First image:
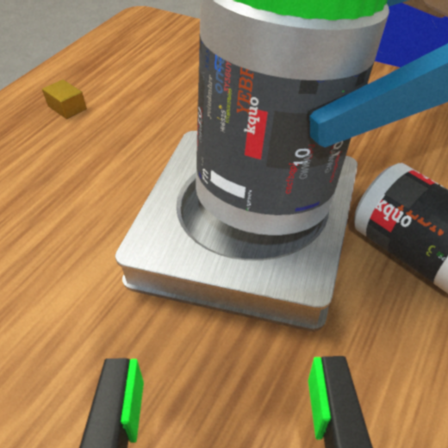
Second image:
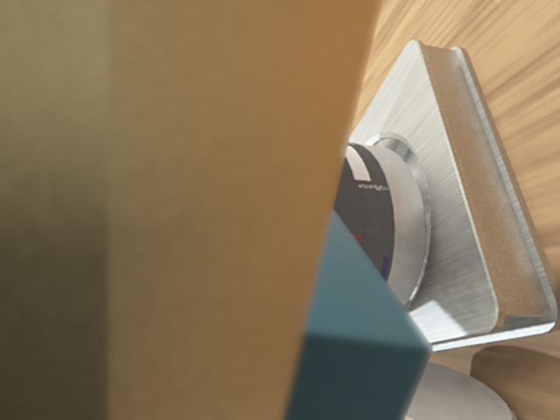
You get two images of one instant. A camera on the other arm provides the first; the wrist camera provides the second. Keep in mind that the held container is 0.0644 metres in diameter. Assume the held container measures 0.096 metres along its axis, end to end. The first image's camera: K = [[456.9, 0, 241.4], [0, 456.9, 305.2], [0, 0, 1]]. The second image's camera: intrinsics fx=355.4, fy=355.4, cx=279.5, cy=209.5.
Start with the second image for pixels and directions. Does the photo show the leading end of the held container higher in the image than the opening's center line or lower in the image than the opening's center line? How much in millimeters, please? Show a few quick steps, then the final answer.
Leading end at (369, 233), opening at (372, 227)
Gap along the axis ≈ 4.0 mm
Pushed straight in, it lands at (378, 233)
Its miss has a component of 6.4 px toward the bottom of the picture
Scale that way ≈ 2.6 px/mm
Offset = 6.4 / 2.6 = 2.5 mm
Answer: 2.5 mm lower
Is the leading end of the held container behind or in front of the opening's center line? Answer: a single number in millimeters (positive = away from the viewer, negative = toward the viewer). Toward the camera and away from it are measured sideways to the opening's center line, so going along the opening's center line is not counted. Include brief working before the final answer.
The second image: leading end at (369, 233), opening at (372, 227)
The first image: leading end at (263, 193), opening at (252, 203)
Let g be the gap along the axis, d the offset away from the second image's camera, and s the offset downward in the second image
s ≈ 2.4 mm
In the second image it looks 1.3 mm out along the axis: 0.9 g + 0.44 d = 1.3
In the first image it looks 4.7 mm out along the axis: 0.75 g - 0.53 d - 0.41 s = 4.7
Solving: g = 4.0 mm, d = -5.1 mm
Answer: -5.1
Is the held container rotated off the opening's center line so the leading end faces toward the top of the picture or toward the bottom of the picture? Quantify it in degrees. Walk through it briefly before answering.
Leading end at (369, 233)
10 mm back along its center line: (345, 232)
If it were straight, that would be at (343, 231)
The difference has a component of 0.4 px toward the bottom of the picture
At about 2.72 px/mm, that's 0.4 / 2.72 = 0.1 mm
Its rear end leans asin(0.1 / 10) = 1° that way, so its leading end points toward the top of the picture
Answer: 1 degree up
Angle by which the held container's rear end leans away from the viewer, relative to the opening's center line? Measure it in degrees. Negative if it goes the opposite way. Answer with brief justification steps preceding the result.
Leading end at (369, 233)
10 mm back along its center line: (345, 232)
If it were straight, that would be at (343, 231)
The difference has a component of 1.3 px toward the viewer
At about 1.04 px/mm, that's 1.3 / 1.04 = 1.2 mm
Its rear end leans asin(1.2 / 10) = 7° that way, so its leading end points away from the viewer
Answer: -7
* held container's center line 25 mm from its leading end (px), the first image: (271, 145)
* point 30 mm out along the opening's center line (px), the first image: (254, 149)
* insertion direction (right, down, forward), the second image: [0.98, 0.06, 0.20]
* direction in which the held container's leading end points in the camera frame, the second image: [0.95, 0.05, 0.32]
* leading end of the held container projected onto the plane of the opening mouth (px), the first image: (263, 199)
